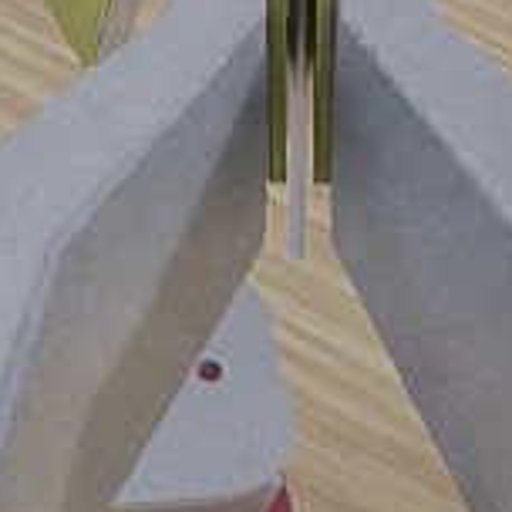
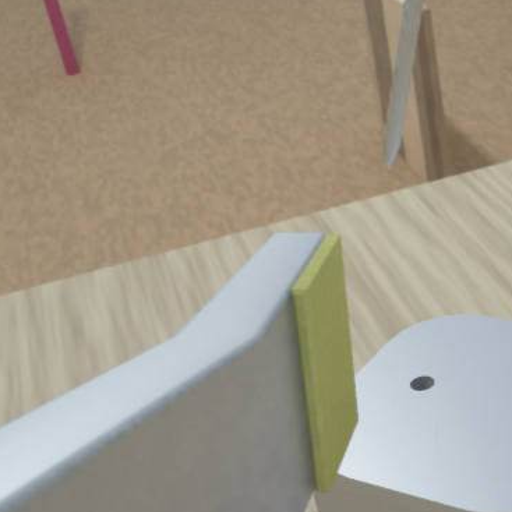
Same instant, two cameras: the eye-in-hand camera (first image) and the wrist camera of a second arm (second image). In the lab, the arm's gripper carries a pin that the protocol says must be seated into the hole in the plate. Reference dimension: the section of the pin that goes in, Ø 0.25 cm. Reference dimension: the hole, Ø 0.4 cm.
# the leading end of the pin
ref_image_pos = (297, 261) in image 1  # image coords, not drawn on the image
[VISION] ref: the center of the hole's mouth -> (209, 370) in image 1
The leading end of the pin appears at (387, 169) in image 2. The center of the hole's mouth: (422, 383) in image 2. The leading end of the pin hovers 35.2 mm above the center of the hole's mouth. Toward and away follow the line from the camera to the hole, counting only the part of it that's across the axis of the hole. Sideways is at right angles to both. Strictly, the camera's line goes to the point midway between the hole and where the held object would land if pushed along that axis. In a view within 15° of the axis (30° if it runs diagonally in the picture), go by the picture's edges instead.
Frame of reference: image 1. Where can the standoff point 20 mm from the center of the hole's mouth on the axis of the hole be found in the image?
(239, 298)
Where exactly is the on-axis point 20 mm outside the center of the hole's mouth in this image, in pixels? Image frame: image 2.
(404, 276)
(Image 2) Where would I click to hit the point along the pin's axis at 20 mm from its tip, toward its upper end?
(407, 42)
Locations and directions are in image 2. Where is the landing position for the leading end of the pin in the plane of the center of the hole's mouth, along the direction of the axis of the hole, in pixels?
(419, 363)
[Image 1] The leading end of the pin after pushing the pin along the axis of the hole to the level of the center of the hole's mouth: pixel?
(236, 395)
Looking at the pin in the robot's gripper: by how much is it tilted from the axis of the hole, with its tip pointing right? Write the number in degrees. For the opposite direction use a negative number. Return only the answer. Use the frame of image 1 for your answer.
+11
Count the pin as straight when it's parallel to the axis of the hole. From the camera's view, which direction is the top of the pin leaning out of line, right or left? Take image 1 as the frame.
Left
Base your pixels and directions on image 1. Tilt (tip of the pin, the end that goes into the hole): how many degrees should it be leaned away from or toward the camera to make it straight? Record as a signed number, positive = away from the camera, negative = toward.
-13°
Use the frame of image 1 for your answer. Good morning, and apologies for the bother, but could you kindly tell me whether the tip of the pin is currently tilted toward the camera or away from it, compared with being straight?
Away
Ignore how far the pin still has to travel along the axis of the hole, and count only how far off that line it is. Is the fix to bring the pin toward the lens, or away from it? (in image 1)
Away from the lens, 2 mm.
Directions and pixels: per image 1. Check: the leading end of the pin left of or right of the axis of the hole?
right
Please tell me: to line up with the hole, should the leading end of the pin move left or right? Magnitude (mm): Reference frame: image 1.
left, 5 mm
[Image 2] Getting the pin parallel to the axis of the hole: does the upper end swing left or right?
left
